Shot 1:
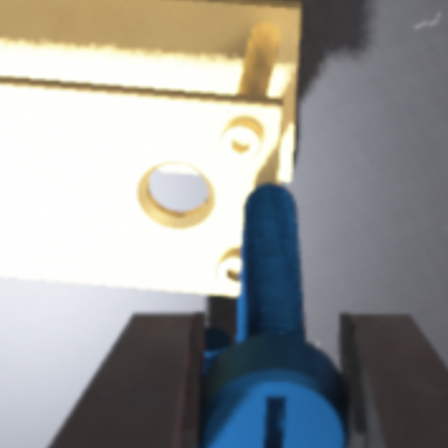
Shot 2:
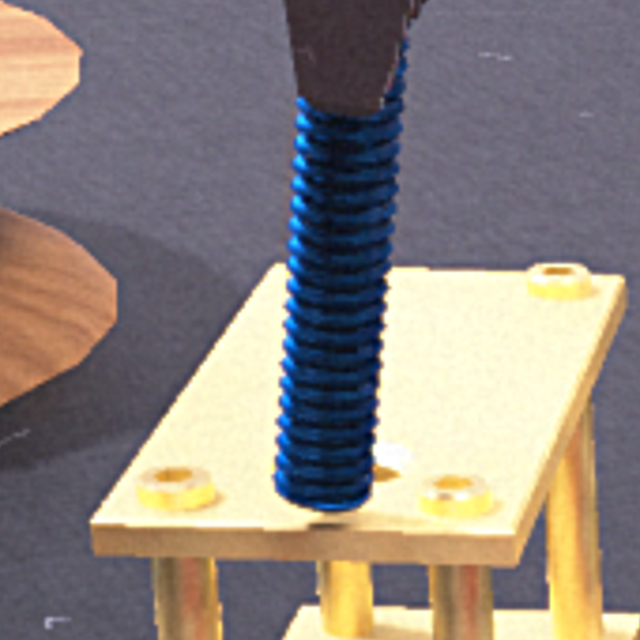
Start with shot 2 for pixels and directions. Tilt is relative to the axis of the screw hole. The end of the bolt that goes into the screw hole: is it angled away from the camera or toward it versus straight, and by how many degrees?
Away from the camera, 7°
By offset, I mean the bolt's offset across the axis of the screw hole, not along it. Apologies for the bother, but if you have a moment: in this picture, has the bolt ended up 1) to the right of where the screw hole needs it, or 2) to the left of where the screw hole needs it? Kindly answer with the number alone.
2
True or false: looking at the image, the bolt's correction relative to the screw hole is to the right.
True
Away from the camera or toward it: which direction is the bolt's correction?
Away from the camera.
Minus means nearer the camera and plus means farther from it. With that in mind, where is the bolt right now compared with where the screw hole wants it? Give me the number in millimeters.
-13.7 mm
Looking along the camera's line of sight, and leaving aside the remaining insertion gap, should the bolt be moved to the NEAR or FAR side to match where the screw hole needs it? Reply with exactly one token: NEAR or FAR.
FAR
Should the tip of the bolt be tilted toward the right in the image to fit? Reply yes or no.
yes
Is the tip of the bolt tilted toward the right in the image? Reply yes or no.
no
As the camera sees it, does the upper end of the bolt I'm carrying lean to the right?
Yes
